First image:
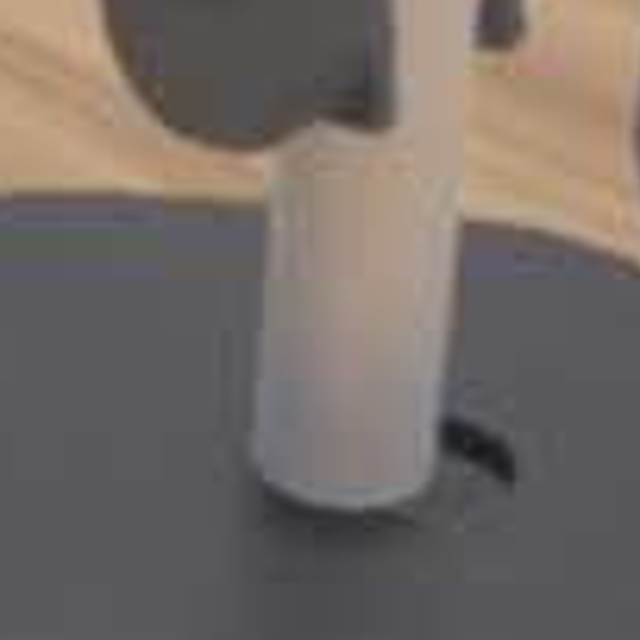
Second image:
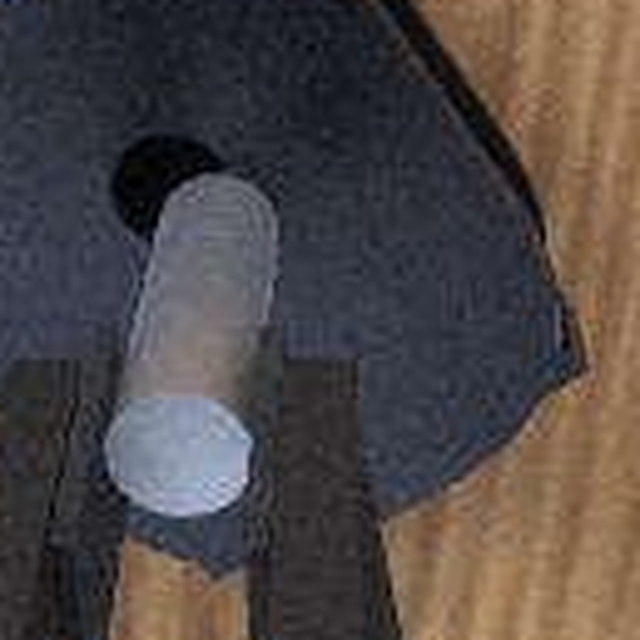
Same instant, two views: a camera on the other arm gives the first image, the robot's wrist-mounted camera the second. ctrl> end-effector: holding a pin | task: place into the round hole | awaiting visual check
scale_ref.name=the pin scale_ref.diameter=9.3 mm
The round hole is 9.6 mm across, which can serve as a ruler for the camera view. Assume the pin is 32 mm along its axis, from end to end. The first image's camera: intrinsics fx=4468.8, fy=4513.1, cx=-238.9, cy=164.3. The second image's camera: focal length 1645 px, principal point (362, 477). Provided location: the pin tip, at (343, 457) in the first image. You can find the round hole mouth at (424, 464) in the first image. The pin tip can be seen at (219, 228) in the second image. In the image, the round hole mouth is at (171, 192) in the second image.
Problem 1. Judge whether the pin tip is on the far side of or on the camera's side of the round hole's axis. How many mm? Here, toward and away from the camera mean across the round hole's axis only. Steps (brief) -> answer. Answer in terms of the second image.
The second image: tip at (219, 228), round hole at (171, 192)
The first image: tip at (343, 457), round hole at (424, 464)
Let g be the gap along the axis, d the offset away from the second image's camera, and s the offset to the right in the second image
s ≈ 4.2 mm
In the second image it looks 1.9 mm out along the axis: 0.43 g + 0.9 d - 0.03 s = 1.9
In the first image it looks -0.1 mm out along the axis: 0.83 g + 0.4 d - 0.39 s = -0.1
Solving: g = 1.0 mm, d = 1.8 mm
=> Far side, 1.8 mm
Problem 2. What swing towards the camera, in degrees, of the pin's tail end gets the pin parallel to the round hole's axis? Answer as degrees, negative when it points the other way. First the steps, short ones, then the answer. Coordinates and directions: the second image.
Tip at (219, 228)
30 mm back along its center line: (182, 436)
If it were straight, that would be at (185, 436)
The difference has a component of 0.4 px away from the camera
At about 13.08 px/mm, that's 0.4 / 13.08 = 0.0 mm
Its tail end leans asin(0.0 / 30) = 0° that way
=> 0
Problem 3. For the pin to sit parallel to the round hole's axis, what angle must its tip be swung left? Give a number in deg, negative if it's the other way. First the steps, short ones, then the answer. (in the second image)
Tip at (219, 228)
30 mm back along its center line: (182, 436)
If it were straight, that would be at (185, 436)
The difference has a component of 2.7 px left
At about 15.9 px/mm, that's 2.7 / 15.9 = 0.2 mm
Its tail end leans asin(0.2 / 30) = 0° that way
=> 0
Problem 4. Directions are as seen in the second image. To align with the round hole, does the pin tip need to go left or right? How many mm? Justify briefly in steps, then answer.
Tip at (219, 228), round hole at (171, 192)
Gap along the axis ≈ 1.1 mm
Pushed straight in, it lands at (220, 222)
Its miss has a component of 54.4 px right
Scale that way ≈ 12.86 px/mm
Offset = 54.4 / 12.86 = 4.2 mm
=> Left, 4.2 mm
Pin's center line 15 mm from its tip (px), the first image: (364, 206)
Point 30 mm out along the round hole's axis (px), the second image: (125, 392)
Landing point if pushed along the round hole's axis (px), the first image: (342, 475)
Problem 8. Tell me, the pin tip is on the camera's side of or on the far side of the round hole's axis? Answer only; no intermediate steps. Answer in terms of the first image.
Camera's side
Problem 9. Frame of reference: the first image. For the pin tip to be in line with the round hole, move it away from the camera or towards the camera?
Away
